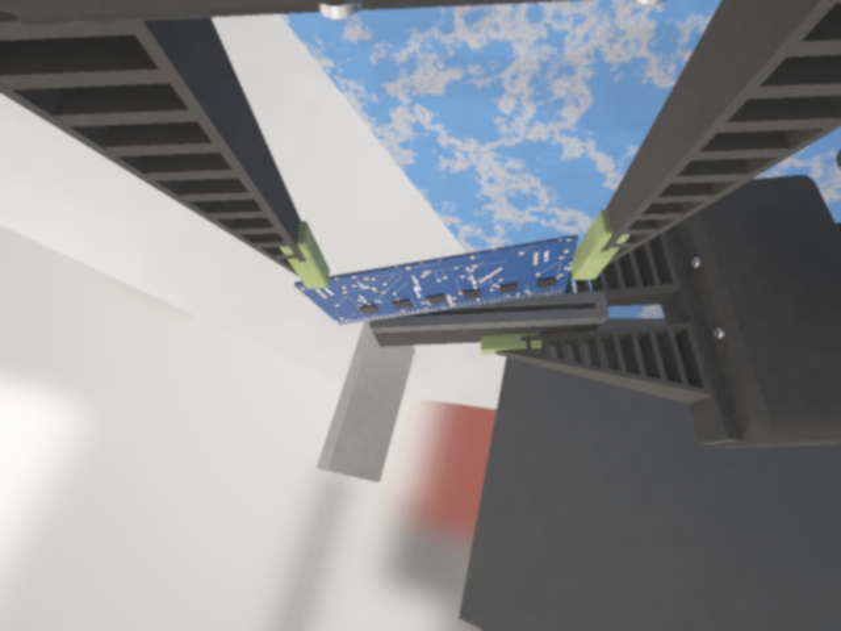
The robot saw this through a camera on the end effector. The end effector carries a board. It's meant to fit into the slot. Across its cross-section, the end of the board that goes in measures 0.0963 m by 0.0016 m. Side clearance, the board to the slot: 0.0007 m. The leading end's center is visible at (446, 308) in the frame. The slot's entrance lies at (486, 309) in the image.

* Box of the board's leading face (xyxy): [345, 290, 558, 324]
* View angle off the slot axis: 24°
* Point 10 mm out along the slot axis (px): (488, 300)
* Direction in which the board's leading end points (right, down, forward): [0.22, 0.37, 0.90]
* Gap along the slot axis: 13.3 mm
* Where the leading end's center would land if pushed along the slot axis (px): (446, 319)
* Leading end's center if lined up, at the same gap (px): (489, 297)
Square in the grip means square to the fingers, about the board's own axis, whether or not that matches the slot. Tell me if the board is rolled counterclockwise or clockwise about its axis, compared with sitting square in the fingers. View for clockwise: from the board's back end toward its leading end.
Counterclockwise
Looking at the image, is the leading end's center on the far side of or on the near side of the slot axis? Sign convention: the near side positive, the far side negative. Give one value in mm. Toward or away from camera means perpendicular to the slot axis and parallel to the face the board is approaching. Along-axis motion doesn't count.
+7.1
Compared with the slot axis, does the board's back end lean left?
Yes
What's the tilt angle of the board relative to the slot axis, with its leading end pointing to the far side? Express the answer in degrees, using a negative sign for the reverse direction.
+1
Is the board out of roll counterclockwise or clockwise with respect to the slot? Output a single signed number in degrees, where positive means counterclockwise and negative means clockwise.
+2
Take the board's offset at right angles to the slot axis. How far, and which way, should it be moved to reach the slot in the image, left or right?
17.6 mm right
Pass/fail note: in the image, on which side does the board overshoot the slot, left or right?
Left
